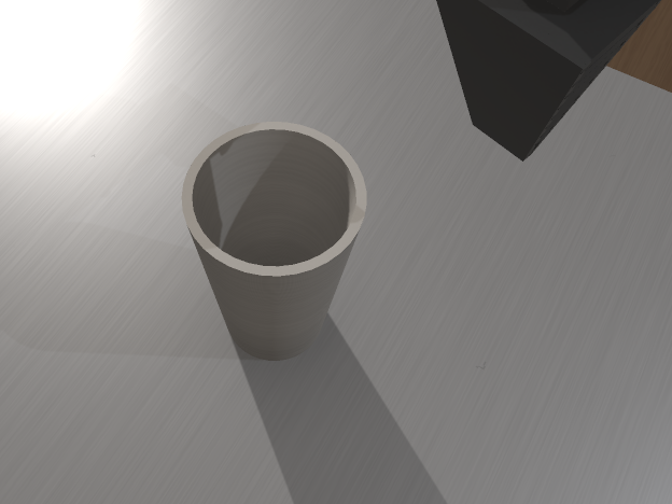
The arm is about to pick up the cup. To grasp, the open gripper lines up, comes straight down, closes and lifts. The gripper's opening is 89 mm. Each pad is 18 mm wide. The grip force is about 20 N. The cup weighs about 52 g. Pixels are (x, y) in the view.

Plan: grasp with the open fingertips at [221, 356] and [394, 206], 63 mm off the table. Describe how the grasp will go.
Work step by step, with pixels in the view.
Way in: clear.
The fingers overlap it by 34 mm from their tips.
Width at the pads: 59 mm
Once gripped, the pads press on it about 10° from head-on.
Weight: about 52 g
Center of mass: [274, 264], 21 mm horizontally from the middle of where it's gripped
The pads can hold that.
Answer: It's held firmly, and lifts cleanly.
